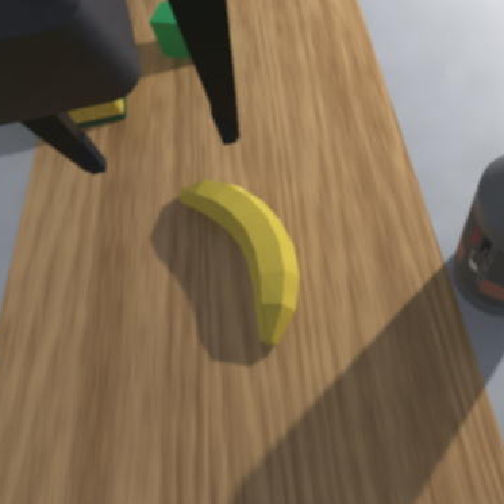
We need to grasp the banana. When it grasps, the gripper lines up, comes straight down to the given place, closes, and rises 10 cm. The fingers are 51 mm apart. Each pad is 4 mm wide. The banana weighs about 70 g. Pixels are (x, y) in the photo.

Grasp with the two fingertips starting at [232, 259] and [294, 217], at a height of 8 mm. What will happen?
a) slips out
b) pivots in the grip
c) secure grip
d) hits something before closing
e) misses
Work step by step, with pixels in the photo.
Way in: clear.
The fingers overlap it by 20 mm from their tips.
Width at the pads: 32 mm
Once gripped, the pads press on it about 5° from head-on.
Weight: about 70 g
Center of mass: [250, 238], 11 mm horizontally from the middle of where it's gripped
The pads can hold that.
Answer: c
